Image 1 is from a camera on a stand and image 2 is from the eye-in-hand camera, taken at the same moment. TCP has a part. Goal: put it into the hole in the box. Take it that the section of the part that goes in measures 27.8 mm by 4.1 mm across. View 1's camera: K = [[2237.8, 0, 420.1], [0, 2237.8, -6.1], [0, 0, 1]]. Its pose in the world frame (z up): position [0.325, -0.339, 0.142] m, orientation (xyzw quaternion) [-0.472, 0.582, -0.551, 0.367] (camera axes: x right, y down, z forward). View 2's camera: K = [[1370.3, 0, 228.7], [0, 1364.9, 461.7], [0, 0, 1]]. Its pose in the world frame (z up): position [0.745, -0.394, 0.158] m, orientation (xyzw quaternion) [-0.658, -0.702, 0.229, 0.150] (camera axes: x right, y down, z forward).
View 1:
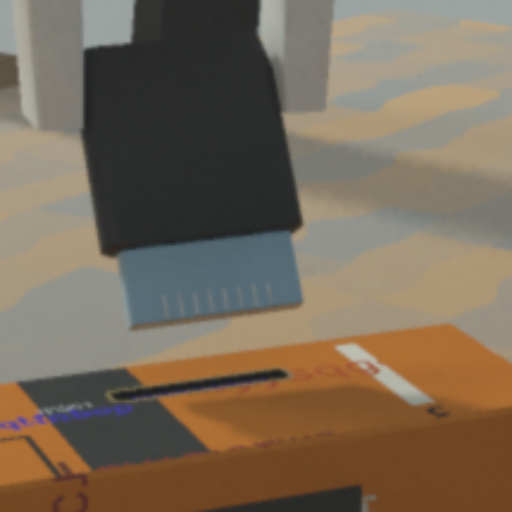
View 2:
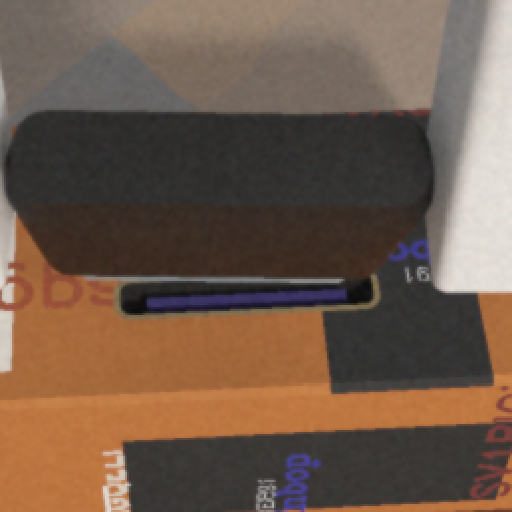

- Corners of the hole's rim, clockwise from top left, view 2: [119, 283], [370, 272], [375, 304], [120, 316]
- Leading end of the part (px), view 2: [212, 262]
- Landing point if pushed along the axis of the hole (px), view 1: [217, 375]
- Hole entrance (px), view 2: [246, 293]

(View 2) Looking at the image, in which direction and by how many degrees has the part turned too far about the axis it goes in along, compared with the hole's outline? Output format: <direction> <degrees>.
clockwise 3

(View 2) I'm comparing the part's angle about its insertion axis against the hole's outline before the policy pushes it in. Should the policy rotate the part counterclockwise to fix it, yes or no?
Yes.
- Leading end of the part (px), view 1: [217, 317]
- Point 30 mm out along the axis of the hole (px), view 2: [251, 90]
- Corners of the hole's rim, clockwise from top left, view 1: [107, 392], [280, 368], [291, 377], [116, 402]

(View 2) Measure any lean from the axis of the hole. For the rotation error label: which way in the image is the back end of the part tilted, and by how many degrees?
Right, 2°
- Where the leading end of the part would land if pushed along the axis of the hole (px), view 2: [213, 317]
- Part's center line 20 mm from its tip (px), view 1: [195, 193]
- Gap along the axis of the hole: 9.4 mm

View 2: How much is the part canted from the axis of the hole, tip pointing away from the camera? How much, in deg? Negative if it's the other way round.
31
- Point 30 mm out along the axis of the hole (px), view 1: [199, 194]

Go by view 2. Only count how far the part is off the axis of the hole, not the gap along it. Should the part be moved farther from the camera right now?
Yes
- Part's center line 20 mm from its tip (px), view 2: [216, 225]
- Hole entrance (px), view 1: [200, 385]
